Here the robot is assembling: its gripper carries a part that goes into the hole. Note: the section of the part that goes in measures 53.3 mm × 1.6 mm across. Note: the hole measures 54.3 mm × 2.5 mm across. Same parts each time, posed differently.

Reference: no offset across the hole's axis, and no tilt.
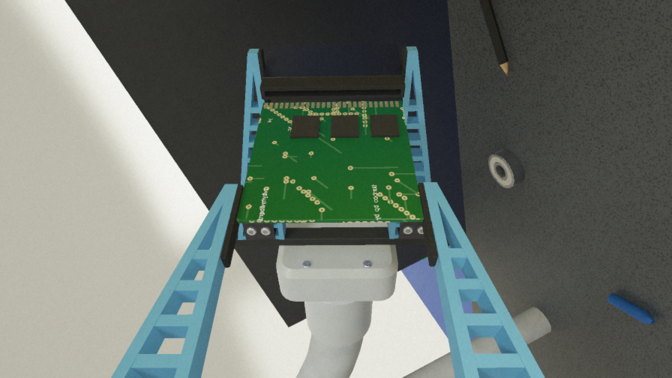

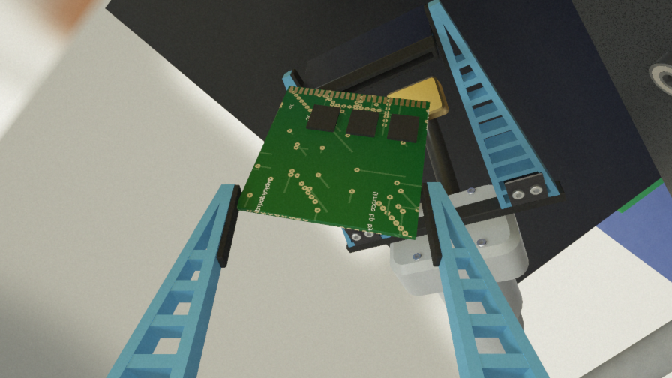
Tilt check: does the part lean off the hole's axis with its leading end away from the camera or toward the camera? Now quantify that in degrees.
toward, 4.3°
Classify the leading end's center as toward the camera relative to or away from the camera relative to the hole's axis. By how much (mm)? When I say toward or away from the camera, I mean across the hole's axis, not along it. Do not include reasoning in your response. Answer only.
0 mm
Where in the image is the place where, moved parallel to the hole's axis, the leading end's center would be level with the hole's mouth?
[358, 84]
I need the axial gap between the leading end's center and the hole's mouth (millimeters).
7 mm

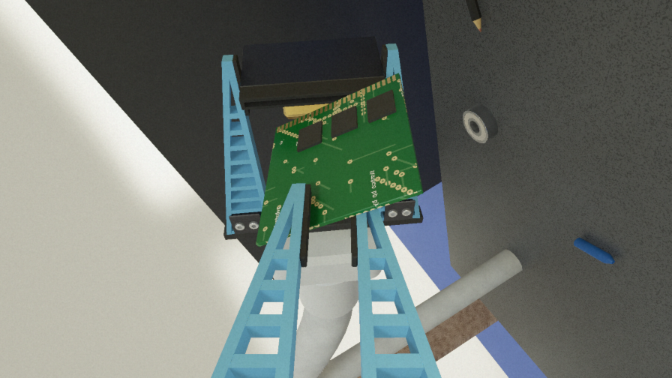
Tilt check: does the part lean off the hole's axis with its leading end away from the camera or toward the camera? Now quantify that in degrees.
away, 8.4°
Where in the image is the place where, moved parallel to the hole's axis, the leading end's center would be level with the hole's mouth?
[333, 98]
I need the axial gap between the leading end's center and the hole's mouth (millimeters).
3 mm
